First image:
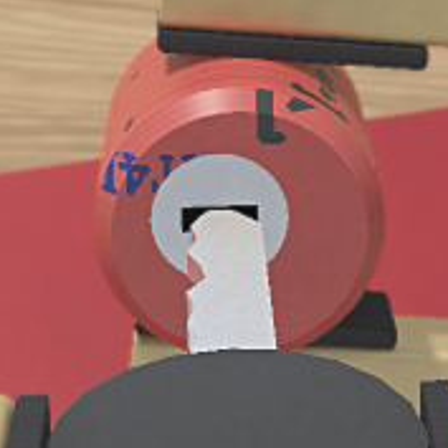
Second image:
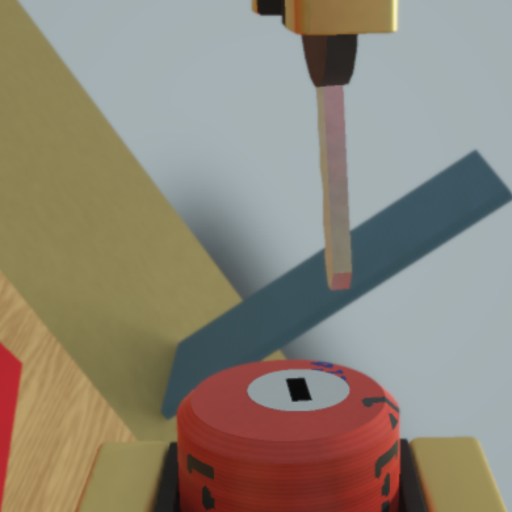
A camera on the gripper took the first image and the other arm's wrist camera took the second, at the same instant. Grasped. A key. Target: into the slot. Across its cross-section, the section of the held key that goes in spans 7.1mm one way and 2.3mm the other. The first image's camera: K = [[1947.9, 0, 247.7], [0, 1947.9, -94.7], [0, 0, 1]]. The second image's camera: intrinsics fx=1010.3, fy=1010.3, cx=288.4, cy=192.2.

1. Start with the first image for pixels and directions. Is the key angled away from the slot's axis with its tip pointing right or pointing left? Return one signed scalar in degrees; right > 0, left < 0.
-1.4
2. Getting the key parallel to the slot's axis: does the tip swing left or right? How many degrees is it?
right, 1.4°
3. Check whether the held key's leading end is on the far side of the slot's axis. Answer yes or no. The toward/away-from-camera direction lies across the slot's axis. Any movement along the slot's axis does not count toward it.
no
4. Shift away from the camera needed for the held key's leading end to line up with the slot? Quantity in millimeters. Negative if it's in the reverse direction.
5.3
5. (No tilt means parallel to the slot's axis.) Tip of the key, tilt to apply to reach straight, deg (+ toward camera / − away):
-2.7°
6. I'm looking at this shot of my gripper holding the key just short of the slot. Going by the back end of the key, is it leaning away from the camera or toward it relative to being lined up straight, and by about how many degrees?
Away from the camera, 2.7°
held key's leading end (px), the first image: x=219, y=222
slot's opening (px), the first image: x=219, y=218
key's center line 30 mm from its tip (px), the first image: x=232, y=399
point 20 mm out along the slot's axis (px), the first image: x=221, y=309
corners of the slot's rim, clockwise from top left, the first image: x=180, y=207, x=257, y=204, x=258, y=229, x=181, y=232
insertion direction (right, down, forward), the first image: [-0.02, -0.23, 0.97]
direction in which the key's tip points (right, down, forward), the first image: [-0.05, -0.28, 0.96]
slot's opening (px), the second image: x=298, y=389
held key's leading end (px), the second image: x=338, y=286
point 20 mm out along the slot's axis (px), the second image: x=296, y=239
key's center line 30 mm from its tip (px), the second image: x=326, y=47
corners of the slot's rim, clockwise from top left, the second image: x=285, y=378, x=304, y=377, x=312, y=400, x=292, y=402
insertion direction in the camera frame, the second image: [0.01, 0.98, 0.22]
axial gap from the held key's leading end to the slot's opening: 13.6 mm
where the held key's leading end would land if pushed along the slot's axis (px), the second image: x=339, y=387
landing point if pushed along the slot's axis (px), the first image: x=218, y=166
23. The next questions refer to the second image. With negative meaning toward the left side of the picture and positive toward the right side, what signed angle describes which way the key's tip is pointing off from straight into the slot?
+2.5°
